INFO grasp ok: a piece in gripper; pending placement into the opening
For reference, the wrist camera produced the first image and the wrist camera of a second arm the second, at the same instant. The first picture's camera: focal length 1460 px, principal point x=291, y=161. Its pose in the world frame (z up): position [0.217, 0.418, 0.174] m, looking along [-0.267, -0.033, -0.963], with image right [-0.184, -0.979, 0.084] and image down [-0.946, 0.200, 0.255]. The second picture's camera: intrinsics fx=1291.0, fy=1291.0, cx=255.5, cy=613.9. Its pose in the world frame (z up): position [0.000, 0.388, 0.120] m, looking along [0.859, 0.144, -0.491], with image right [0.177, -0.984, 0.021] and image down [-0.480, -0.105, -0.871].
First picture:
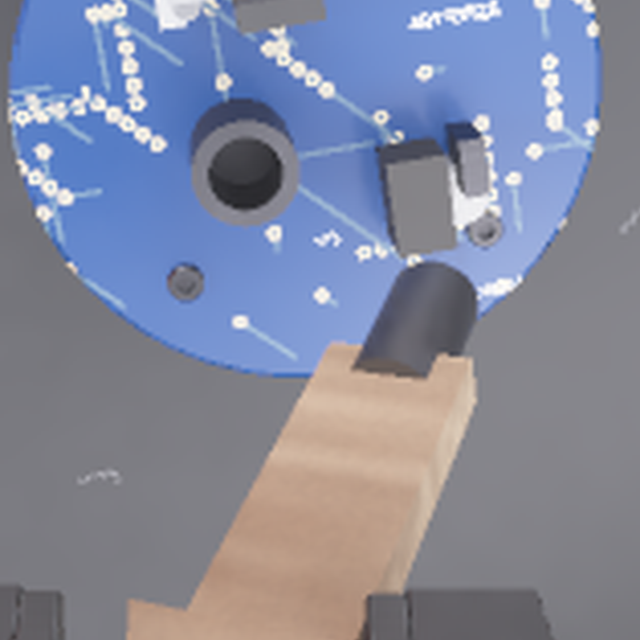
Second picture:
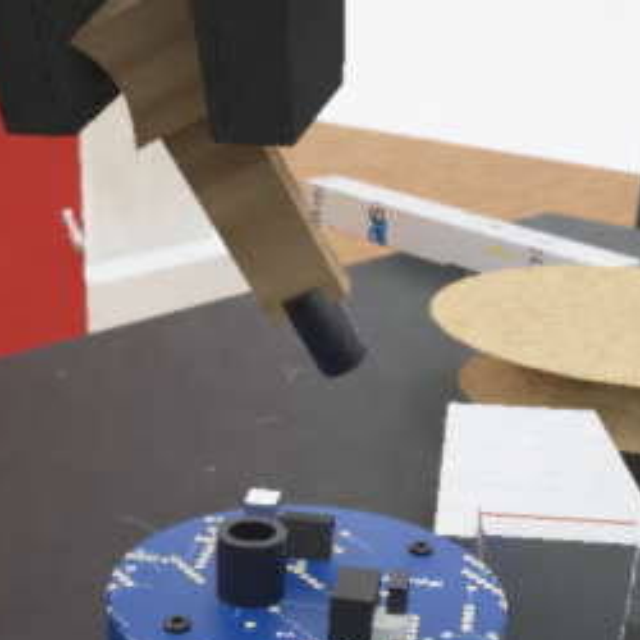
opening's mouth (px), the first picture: x=245, y=174
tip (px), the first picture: x=437, y=295
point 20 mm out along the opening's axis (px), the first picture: x=258, y=235
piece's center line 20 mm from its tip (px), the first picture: x=359, y=463
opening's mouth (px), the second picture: x=252, y=531
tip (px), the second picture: x=344, y=361
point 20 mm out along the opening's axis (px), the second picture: x=254, y=408
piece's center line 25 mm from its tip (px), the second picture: x=256, y=207
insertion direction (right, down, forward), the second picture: [-0.02, 0.87, 0.49]
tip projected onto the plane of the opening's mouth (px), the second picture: x=334, y=553
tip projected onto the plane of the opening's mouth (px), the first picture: x=384, y=194

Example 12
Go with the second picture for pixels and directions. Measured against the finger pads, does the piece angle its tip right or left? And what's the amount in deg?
right, 22.3°

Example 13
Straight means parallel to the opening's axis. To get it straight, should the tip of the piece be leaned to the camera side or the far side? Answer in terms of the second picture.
Lean it 10.4° to the camera side.

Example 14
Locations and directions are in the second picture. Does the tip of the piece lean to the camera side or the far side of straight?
It leans to the far side, by 10.4°.

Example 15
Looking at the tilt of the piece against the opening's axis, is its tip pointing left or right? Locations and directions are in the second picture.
right

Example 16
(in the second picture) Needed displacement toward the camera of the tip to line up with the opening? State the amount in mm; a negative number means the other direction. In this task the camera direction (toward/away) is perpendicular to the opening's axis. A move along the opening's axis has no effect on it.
-7

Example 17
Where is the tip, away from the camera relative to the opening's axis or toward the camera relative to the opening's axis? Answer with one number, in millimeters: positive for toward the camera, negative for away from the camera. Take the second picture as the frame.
+7

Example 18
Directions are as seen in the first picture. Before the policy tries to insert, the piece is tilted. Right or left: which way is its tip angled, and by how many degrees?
Right, 30.5 degrees

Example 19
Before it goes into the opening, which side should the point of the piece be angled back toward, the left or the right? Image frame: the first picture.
It should be angled back toward the left.
